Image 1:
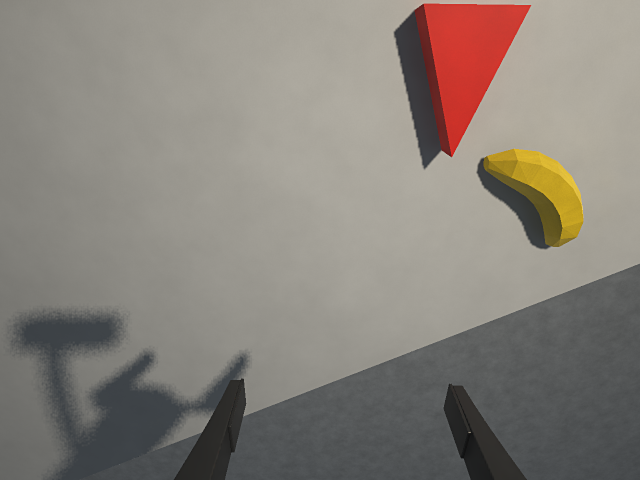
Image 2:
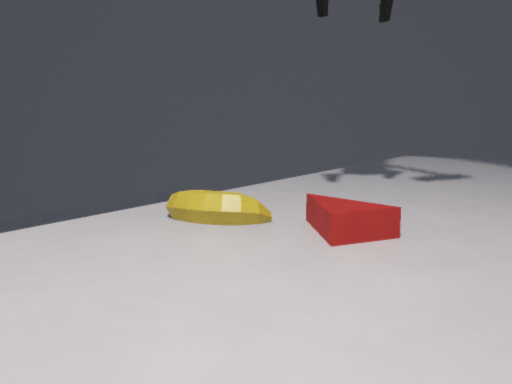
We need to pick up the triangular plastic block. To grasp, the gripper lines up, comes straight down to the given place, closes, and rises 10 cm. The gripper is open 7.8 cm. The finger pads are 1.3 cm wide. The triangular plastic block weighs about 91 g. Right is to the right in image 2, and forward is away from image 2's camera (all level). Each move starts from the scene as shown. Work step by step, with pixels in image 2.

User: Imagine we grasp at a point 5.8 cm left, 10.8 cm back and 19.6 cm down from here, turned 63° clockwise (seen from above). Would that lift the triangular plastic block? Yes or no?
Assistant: Open fingertips: [276, 204] and [344, 213]
Their height above the table: 1.6 cm
Way in: a finger hits the triangular plastic block at [348, 200].
Answer: No

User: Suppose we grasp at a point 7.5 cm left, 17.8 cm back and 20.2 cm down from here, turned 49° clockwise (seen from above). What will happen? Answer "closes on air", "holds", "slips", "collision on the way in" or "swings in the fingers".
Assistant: Open fingertips: [254, 226] and [341, 235]
Their height above the table: 1.0 cm
Way in: a finger hits the triangular plastic block at [344, 212].
Answer: collision on the way in

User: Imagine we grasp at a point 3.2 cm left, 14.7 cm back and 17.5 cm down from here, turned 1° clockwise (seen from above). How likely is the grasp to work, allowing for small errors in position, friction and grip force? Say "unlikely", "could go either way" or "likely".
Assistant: Open fingertips: [303, 197] and [377, 191]
Their height above the table: 3.6 cm
Way in: clear.
Between the pads: nothing. They close 0.8 cm short of it.
Answer: unlikely

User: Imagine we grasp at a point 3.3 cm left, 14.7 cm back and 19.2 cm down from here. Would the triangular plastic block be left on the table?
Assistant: Open fingertips: [303, 215] and [376, 209]
Their height above the table: 2.0 cm
Way in: clear.
The fingers overlap it by 0.8 cm from their tips.
Width at the pads: 5.0 cm
Once gripped, the pads press on it about 20° from head-on.
Weight: about 91 g
Center of mass: [344, 219], 0.2 cm horizontally from the middle of where it's gripped
The pads can hold that.
Answer: No.

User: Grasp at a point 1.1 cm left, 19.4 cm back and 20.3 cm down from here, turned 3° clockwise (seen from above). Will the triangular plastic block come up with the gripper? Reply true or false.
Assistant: Open fingertips: [334, 240] and [415, 232]
Their height above the table: 0.8 cm
Way in: clear.
Between the pads: nothing. They close 0.7 cm to the side of it.
Answer: false

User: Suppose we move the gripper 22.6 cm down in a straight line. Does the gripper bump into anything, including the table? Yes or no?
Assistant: Path of the gripper's tip: [354, 19] to [348, 217]
Height above the table: 21.1 cm to -1.4 cm
After 21.2 cm, a finger hits the table at [379, 204].
Answer: Yes

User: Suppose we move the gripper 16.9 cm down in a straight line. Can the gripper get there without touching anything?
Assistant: Path of the gripper's tip: [354, 19] to [350, 169]
Height above the table: 21.1 cm to 4.2 cm
Nothing is in the way.
Answer: Yes
